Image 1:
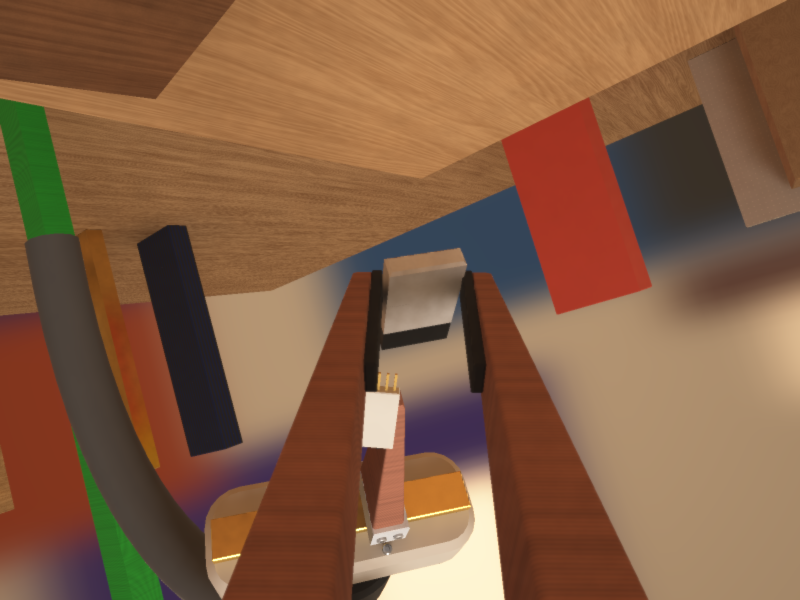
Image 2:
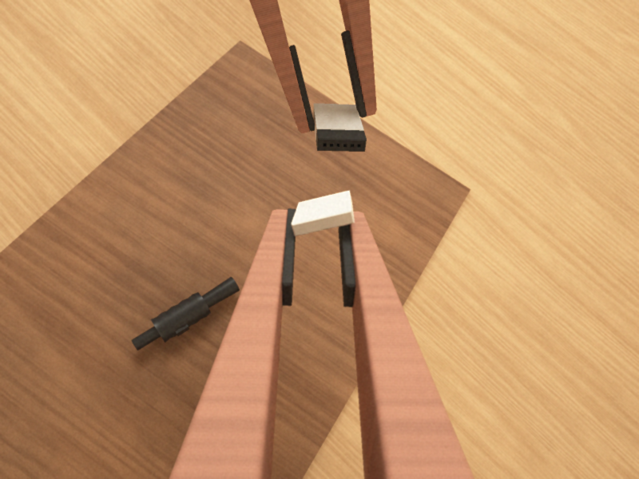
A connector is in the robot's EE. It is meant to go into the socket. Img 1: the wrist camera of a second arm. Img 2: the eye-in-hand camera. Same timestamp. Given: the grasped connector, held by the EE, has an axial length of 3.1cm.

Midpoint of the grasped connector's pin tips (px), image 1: [375, 372]
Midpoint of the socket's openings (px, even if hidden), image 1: [411, 336]
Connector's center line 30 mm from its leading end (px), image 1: [368, 441]
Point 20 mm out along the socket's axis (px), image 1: [405, 372]
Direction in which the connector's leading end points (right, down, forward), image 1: [0.10, -0.84, -0.54]
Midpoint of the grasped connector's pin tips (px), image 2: [325, 196]
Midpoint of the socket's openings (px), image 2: [341, 145]
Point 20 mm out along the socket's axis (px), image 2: [347, 173]
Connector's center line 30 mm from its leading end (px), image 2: [323, 222]
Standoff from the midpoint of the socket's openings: 26.4 mm
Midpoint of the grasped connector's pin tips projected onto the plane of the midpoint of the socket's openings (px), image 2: [320, 157]
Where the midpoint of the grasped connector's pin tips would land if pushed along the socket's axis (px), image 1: [380, 326]

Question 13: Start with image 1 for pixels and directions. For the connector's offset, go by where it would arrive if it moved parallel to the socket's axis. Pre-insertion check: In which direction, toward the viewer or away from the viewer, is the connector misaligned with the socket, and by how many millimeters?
Away from the viewer, 2.0 mm

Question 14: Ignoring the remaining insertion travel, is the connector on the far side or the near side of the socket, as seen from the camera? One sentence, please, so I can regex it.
It is on the far side.

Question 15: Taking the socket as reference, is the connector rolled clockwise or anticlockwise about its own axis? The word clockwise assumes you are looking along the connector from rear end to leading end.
Anticlockwise

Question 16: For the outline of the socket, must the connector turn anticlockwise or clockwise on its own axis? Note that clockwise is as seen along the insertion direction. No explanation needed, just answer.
Clockwise

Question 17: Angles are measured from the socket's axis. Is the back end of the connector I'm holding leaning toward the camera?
Yes.

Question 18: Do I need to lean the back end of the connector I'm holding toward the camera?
No.

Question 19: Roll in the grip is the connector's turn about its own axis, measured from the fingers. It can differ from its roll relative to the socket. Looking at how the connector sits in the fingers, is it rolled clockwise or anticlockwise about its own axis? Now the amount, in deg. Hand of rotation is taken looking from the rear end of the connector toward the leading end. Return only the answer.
Anticlockwise, 16 degrees
